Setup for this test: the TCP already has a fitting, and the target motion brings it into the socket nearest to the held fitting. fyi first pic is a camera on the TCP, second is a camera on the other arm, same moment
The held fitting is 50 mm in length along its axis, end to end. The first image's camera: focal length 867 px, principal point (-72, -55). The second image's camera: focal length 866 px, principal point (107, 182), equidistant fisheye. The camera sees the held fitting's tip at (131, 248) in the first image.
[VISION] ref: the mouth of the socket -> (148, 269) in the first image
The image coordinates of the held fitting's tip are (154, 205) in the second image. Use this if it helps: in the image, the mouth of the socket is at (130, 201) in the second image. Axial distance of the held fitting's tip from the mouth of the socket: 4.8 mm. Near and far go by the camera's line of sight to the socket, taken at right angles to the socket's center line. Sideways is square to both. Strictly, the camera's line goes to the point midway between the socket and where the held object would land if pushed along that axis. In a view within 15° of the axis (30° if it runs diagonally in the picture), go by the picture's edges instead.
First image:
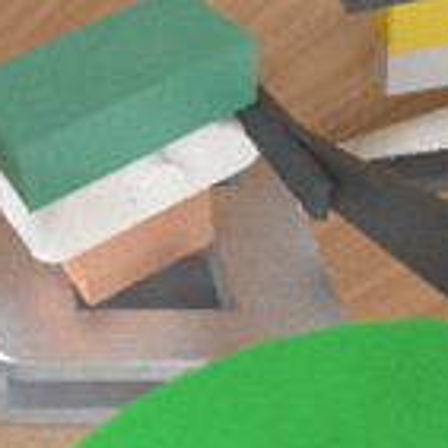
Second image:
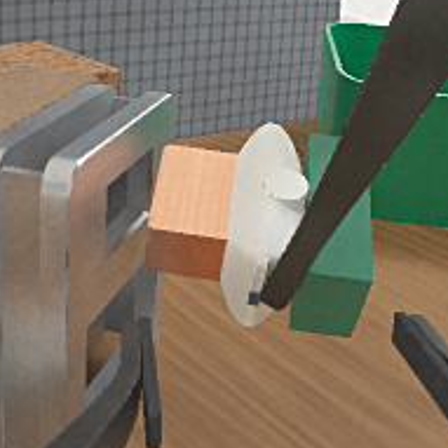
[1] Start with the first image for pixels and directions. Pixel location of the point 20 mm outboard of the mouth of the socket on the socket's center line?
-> (163, 206)
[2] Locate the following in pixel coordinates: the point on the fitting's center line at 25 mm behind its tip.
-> (119, 161)
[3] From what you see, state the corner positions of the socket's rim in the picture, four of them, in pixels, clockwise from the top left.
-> (68, 235), (211, 235), (233, 306), (79, 306)
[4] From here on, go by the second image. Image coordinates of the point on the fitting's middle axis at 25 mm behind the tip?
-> (257, 220)
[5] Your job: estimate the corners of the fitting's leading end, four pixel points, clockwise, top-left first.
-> (164, 146), (160, 187), (143, 266), (147, 226)
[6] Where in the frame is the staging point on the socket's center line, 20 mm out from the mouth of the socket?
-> (212, 215)
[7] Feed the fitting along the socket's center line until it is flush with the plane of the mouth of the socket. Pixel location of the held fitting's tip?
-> (135, 202)
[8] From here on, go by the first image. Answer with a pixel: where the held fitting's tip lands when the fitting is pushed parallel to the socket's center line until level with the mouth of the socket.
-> (128, 263)
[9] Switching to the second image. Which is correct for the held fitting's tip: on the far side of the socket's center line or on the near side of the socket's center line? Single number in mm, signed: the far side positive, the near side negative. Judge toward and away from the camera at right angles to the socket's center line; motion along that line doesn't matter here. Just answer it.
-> 4
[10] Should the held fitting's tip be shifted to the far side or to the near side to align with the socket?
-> Near side
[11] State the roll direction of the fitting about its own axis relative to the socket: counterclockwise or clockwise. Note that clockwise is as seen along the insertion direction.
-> Counterclockwise
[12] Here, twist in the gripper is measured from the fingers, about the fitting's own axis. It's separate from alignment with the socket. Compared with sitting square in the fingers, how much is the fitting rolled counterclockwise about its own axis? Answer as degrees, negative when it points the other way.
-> 23
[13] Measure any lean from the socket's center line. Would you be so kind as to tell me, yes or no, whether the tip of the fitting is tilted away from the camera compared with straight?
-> No
